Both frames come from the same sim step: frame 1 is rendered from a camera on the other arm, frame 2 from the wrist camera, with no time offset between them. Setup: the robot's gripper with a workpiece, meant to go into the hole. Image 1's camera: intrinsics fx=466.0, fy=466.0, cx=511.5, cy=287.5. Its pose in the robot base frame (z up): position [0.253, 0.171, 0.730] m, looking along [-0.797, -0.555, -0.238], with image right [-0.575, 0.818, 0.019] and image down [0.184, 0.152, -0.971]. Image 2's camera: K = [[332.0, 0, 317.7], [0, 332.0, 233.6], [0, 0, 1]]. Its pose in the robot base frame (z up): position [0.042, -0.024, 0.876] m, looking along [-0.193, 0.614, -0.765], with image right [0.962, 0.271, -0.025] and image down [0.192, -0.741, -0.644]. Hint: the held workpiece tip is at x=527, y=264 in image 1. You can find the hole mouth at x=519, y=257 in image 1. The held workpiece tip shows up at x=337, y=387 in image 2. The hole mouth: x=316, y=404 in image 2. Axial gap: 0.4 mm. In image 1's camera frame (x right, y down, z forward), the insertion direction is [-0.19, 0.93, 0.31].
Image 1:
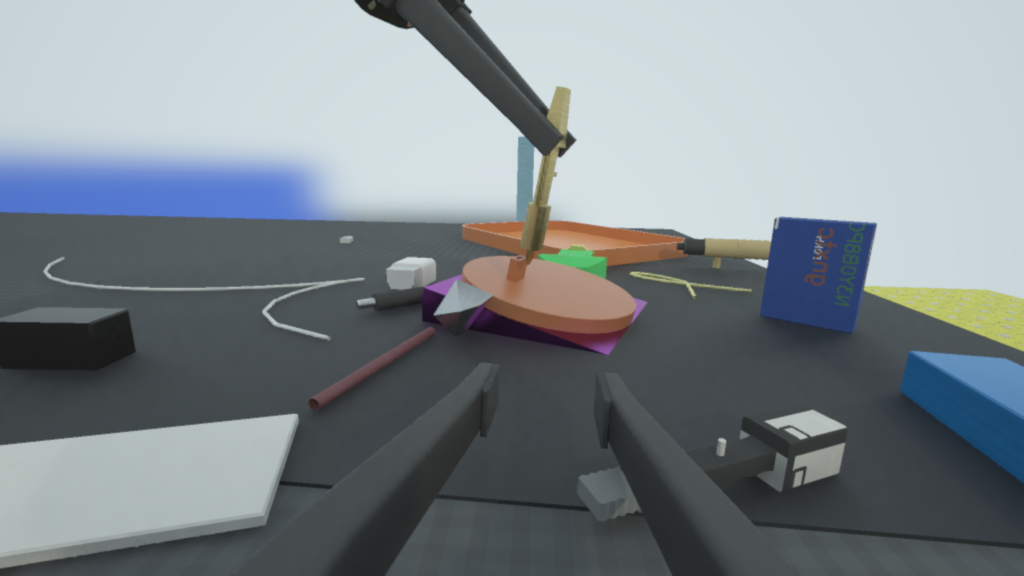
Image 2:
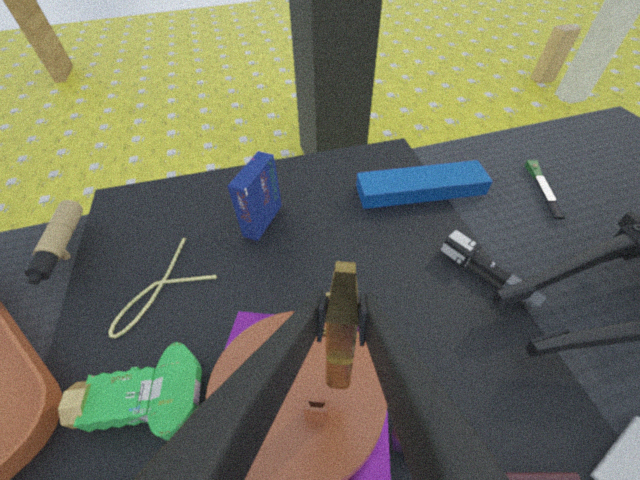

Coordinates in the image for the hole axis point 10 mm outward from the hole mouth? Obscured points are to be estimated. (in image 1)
x=522, y=241
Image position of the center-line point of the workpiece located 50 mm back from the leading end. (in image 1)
x=545, y=176
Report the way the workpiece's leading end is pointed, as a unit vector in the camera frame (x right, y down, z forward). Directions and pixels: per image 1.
[-0.18, 0.93, 0.31]
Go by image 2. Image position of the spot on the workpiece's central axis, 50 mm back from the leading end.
x=341, y=335
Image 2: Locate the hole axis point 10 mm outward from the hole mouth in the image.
x=316, y=395
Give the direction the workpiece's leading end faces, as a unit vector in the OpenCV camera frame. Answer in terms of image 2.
[0.01, 0.77, 0.64]
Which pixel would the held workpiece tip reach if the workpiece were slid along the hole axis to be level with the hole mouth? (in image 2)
x=337, y=388
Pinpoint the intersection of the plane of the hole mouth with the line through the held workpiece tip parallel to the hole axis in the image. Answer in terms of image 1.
x=527, y=265
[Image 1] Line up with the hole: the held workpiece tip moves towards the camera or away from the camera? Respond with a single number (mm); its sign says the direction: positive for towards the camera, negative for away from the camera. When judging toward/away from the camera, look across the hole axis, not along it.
-13.6
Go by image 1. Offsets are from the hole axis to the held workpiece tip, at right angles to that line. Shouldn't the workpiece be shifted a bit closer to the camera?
No
